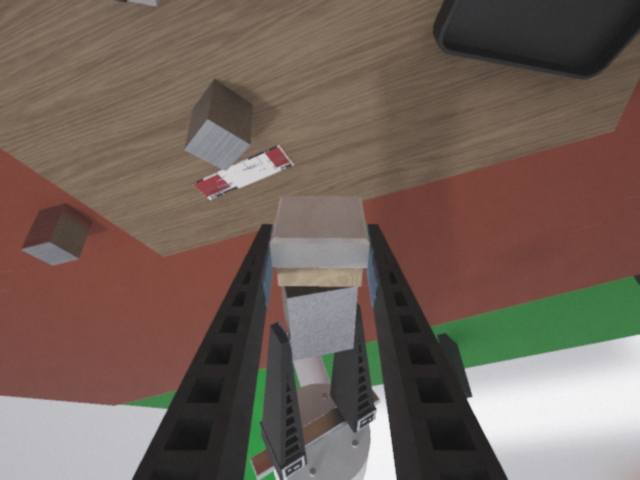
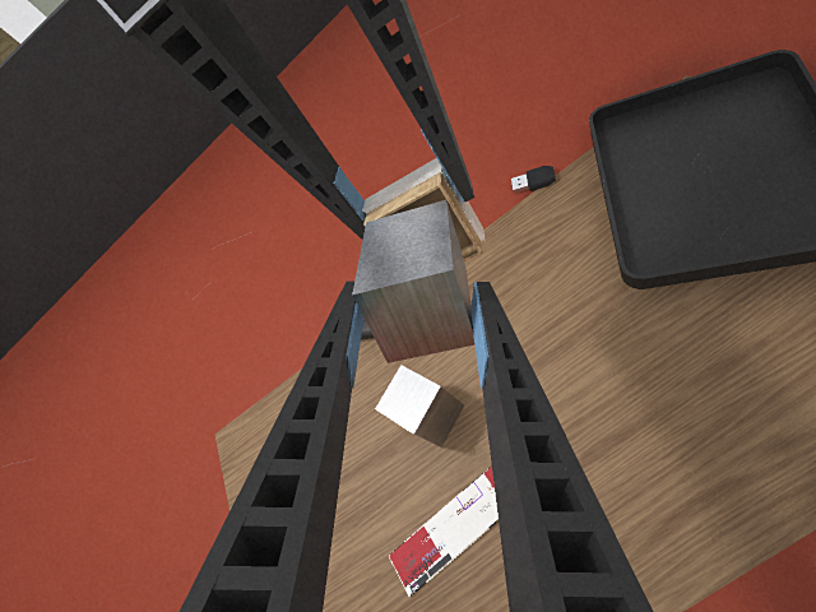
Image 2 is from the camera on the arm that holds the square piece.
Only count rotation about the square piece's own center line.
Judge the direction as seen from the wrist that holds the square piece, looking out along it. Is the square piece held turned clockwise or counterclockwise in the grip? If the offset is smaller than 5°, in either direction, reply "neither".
counterclockwise
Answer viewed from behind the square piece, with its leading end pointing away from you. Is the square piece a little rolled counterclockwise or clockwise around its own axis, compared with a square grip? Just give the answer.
counterclockwise
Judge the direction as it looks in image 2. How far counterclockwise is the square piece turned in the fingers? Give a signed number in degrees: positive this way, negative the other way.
17
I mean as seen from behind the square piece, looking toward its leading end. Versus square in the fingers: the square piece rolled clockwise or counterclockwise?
counterclockwise
